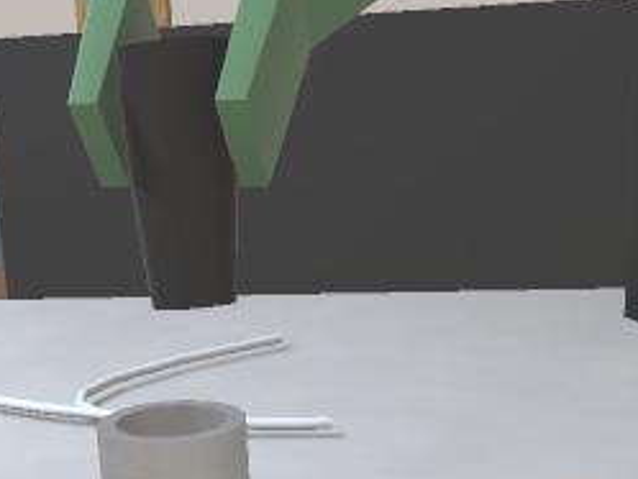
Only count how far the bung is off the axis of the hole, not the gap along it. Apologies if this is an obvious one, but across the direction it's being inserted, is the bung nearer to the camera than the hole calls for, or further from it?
further

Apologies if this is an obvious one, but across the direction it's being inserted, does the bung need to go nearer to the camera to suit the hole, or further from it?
nearer

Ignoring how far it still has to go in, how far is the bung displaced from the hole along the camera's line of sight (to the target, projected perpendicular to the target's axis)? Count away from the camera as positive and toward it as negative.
+10.7 mm

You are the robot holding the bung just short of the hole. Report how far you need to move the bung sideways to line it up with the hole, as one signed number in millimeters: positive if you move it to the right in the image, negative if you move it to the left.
-4.3 mm

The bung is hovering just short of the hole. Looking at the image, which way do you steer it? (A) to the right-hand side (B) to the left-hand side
B

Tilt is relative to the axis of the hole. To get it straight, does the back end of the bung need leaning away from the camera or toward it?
Toward the camera
